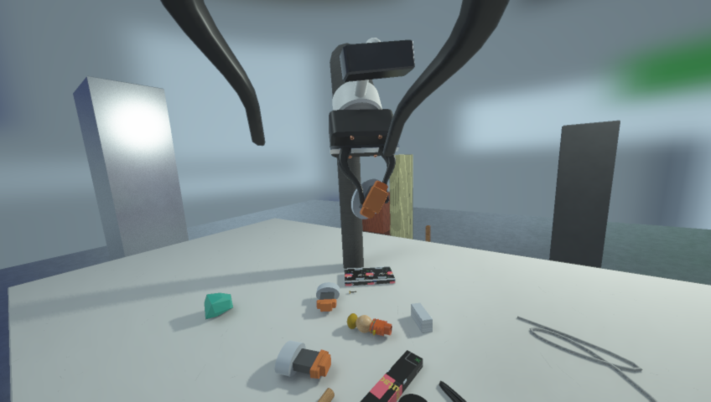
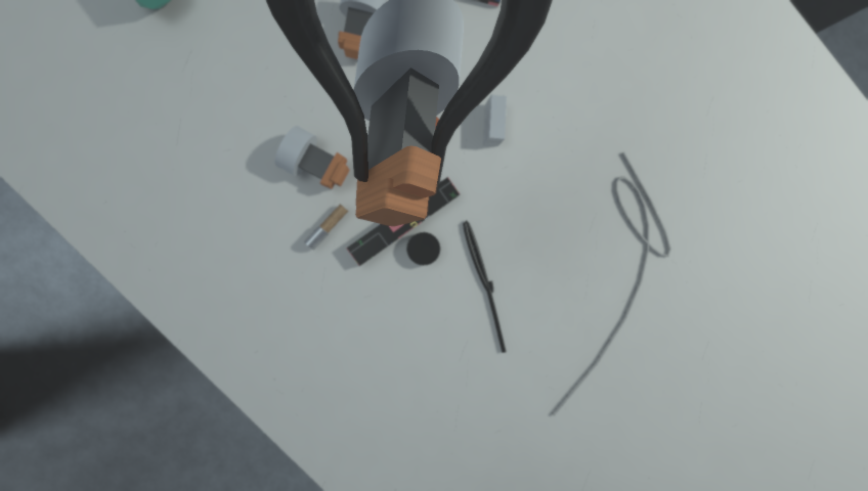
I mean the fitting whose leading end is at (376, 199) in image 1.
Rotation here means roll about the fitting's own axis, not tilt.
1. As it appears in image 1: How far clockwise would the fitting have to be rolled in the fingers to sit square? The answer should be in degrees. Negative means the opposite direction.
-30.3
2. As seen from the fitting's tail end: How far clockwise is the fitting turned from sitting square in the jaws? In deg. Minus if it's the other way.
-30.3
